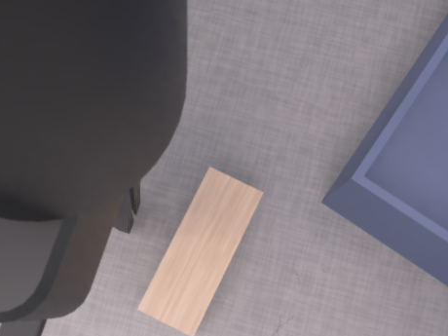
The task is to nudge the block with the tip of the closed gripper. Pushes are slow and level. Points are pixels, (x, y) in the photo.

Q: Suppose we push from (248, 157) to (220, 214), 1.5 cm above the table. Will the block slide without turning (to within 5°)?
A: Yes.
